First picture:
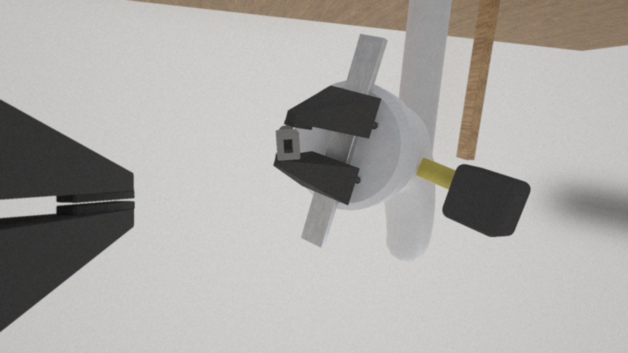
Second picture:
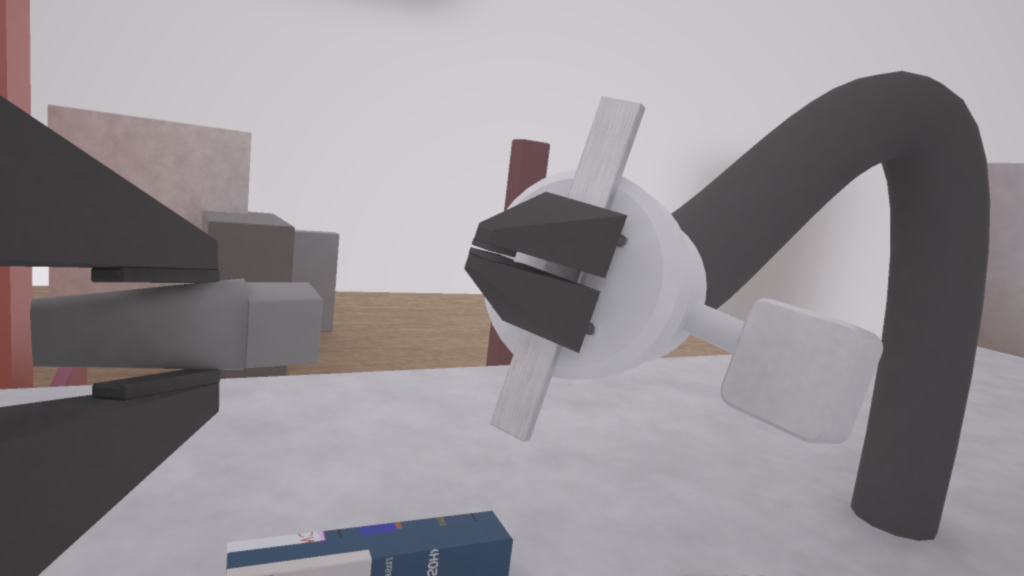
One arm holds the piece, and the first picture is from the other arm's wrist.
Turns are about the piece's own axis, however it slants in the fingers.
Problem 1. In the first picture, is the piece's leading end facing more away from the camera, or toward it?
Toward
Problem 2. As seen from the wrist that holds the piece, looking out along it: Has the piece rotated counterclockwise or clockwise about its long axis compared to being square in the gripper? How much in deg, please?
18.4 degrees clockwise
